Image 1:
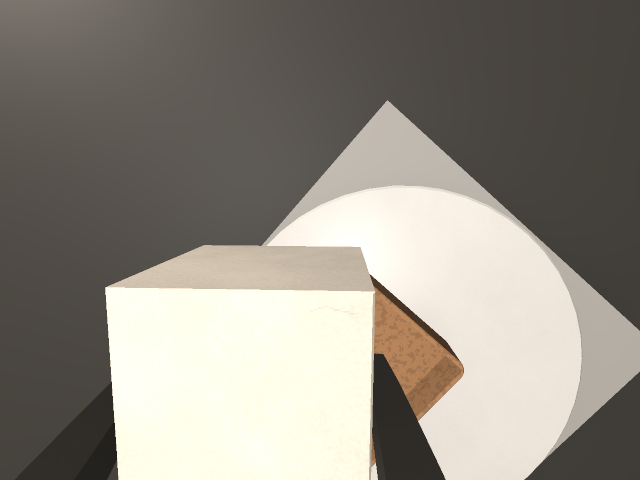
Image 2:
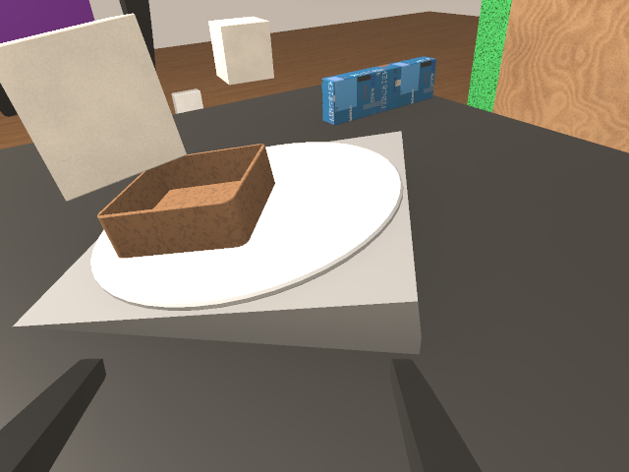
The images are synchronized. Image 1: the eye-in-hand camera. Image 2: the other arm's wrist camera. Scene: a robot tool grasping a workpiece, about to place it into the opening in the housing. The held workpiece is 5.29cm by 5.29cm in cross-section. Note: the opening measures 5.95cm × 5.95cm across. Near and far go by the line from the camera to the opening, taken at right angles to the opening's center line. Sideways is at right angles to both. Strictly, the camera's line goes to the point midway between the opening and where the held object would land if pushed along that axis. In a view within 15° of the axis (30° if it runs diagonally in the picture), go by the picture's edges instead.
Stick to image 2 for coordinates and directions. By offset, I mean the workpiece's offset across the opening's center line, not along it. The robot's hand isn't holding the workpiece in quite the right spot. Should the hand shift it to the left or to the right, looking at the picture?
It should shift it to the right.
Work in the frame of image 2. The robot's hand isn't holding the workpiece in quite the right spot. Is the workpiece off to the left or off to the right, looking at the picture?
It's off to the left.
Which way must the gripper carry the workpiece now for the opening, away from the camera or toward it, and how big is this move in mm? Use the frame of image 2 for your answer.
Toward the camera, 20.6 mm.
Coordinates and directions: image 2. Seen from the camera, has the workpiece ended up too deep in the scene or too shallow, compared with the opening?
Too deep
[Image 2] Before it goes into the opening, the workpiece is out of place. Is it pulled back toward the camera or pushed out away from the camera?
Pushed out
